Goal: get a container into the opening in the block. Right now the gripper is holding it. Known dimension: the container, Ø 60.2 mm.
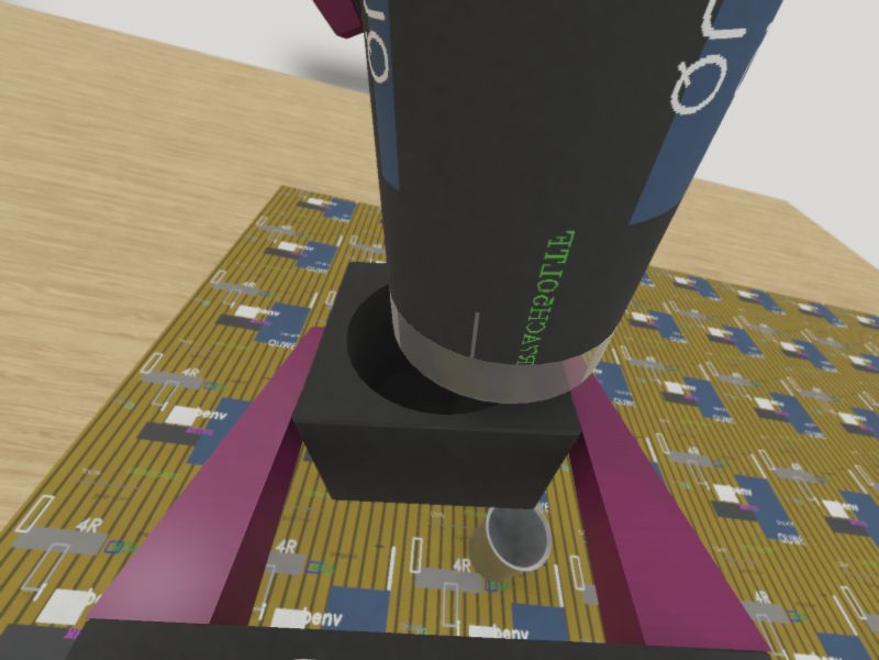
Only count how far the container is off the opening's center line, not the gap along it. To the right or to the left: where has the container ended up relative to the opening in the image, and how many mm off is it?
To the right, 15.2 mm

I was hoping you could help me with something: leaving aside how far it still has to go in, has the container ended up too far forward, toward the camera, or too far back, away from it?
forward

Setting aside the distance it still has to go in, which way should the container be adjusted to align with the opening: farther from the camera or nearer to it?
Farther
